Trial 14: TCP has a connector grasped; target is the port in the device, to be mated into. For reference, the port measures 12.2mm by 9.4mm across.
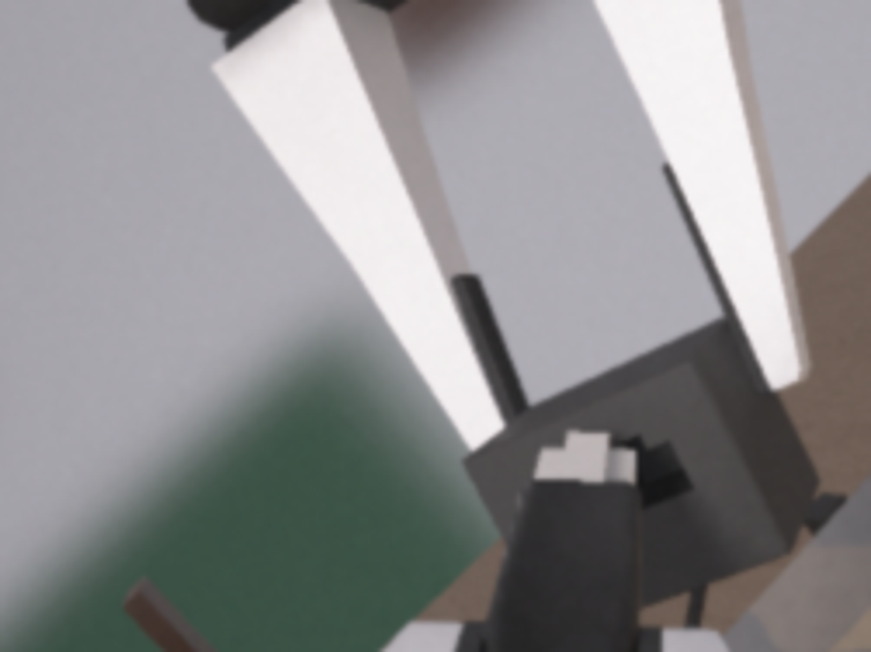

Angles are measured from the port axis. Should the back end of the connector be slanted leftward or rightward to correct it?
It should be slanted leftward.
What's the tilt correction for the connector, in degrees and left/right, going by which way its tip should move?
15.4° right
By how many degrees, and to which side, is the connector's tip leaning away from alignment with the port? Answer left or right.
15.4 degrees, left
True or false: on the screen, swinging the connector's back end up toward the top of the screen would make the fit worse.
False
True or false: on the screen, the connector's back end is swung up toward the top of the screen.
False
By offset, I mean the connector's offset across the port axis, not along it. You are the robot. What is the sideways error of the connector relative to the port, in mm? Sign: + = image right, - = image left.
-5.4 mm
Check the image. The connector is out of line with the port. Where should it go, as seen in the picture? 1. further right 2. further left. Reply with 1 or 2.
1
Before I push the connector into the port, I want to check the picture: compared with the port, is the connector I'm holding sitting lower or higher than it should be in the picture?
higher
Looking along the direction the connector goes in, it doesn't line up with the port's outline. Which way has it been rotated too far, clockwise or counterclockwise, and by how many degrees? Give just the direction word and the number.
clockwise 29.1
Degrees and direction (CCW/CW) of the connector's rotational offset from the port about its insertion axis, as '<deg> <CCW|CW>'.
29.1 CW
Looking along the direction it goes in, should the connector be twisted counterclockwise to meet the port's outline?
Yes.
